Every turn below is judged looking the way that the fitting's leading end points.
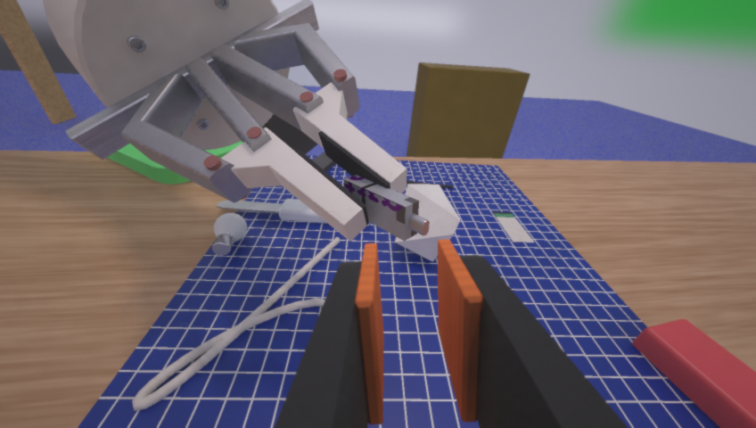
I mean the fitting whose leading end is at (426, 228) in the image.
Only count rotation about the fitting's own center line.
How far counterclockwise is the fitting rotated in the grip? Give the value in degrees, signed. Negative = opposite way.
25

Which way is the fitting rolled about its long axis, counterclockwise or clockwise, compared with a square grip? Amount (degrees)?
counterclockwise, 25 degrees
